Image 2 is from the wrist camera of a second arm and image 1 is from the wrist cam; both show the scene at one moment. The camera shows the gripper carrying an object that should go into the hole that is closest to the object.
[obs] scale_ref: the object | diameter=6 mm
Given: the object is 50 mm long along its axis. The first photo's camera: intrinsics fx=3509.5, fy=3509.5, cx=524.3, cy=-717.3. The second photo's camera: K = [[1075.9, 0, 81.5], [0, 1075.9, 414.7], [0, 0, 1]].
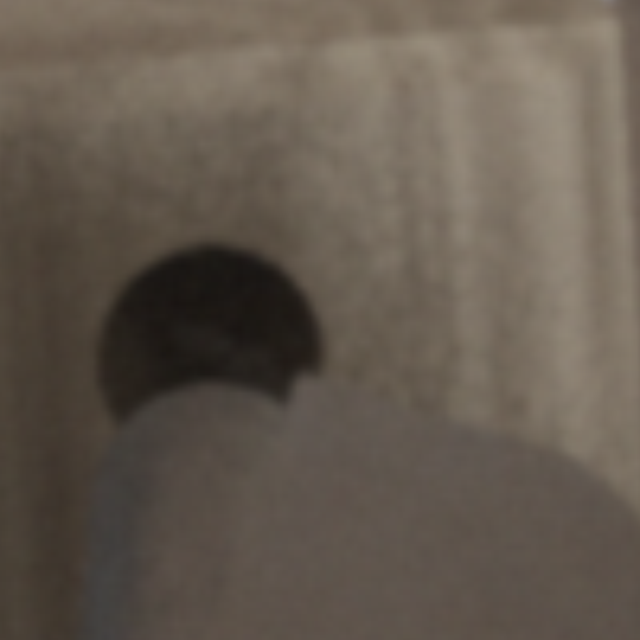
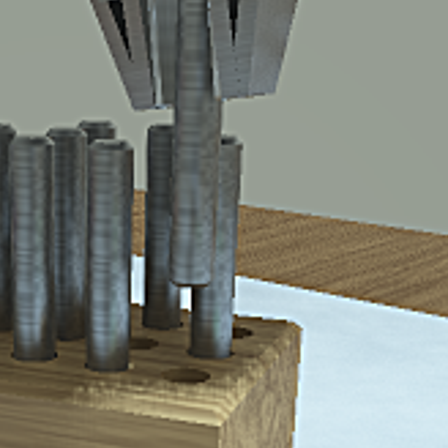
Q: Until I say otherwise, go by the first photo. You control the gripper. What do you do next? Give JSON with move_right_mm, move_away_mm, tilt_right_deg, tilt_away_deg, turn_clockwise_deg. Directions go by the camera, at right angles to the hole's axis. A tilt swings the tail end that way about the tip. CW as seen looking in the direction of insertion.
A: {"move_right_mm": 0.1, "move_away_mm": 0.2, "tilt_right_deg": 0, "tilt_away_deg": 0, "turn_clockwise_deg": 0}
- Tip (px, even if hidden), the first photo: (209, 494)
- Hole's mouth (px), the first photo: (210, 359)
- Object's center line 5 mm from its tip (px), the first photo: (211, 561)
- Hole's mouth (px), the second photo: (185, 375)
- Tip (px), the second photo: (190, 284)
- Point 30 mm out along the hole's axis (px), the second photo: (194, 148)
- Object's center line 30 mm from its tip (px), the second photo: (201, 42)
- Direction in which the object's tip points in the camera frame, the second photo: [-0.01, 0.93, 0.36]
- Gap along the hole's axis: 13 mm
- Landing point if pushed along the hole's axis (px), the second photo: (187, 375)
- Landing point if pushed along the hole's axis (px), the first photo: (206, 354)
